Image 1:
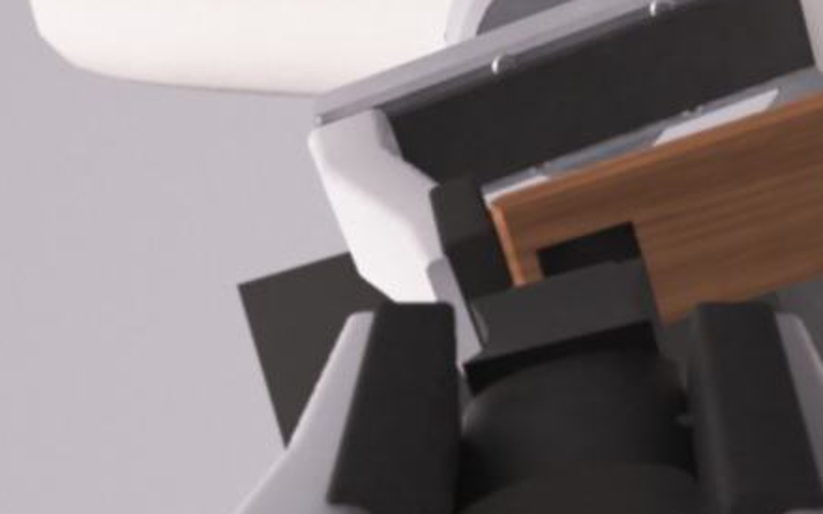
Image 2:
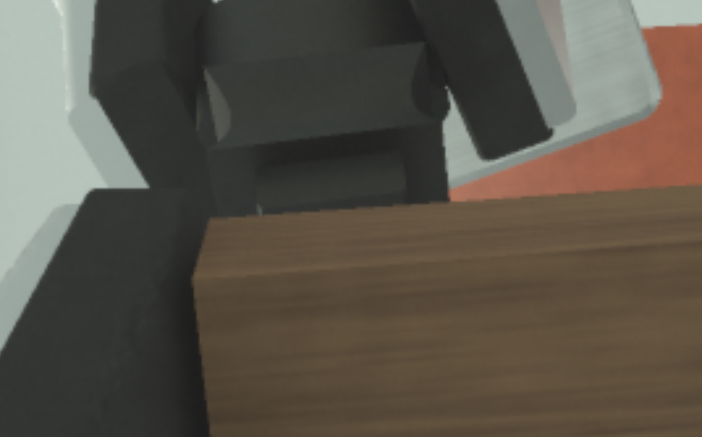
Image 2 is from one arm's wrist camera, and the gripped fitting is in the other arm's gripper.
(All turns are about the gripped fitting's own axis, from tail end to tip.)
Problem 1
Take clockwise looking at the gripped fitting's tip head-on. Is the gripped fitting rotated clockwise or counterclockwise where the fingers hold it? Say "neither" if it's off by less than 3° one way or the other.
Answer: Clockwise
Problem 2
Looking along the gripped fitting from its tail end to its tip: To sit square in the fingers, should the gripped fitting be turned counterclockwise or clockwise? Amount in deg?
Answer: Clockwise, 16°
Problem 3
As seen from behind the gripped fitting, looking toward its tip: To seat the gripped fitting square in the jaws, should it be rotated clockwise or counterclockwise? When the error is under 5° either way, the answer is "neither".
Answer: Clockwise
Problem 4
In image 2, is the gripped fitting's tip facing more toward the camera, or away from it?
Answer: Toward
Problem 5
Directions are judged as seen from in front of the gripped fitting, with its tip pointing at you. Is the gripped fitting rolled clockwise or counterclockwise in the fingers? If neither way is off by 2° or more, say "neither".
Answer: Clockwise
